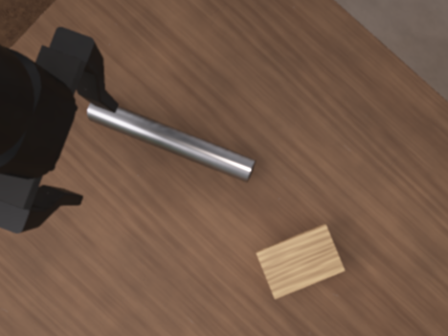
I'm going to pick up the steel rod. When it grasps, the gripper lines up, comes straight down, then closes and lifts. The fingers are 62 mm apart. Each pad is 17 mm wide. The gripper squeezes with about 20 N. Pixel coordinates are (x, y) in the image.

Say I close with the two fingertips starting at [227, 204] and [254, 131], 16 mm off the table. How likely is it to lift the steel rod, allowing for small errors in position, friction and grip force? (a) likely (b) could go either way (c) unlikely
c
